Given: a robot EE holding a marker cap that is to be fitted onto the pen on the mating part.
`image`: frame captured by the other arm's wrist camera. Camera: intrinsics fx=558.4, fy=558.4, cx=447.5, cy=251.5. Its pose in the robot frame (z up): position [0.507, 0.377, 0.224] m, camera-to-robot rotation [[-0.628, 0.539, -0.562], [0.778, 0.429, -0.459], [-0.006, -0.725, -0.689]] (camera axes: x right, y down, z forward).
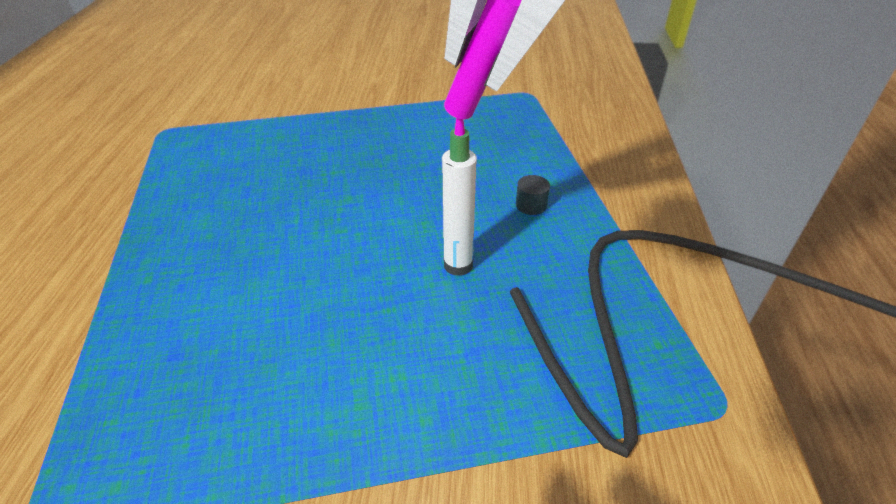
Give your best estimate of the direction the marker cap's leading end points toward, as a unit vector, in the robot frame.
[0.07, -0.36, -0.93]
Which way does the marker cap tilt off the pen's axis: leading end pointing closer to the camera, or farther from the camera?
farther
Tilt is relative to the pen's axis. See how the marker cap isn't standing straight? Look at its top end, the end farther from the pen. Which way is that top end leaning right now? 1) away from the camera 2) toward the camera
2
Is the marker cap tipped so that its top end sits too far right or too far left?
right
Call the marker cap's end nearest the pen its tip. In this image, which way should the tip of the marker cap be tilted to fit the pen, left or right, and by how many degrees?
Right, 19 degrees
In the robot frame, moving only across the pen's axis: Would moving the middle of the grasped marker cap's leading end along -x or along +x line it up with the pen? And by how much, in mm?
-x, 1.6 mm
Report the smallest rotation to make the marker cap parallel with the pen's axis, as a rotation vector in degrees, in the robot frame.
[21, 4, 0]
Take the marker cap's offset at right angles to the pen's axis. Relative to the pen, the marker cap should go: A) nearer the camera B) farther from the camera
B
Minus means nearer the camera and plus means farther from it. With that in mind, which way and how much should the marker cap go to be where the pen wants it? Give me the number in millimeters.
+1.6 mm
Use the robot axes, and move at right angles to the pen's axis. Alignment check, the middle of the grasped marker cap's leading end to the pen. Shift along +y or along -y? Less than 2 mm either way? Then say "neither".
neither
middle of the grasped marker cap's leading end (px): (458, 108)
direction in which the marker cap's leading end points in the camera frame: [-0.32, 0.56, 0.76]
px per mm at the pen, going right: 2.2
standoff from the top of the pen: 4.5 mm
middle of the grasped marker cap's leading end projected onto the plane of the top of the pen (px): (458, 118)
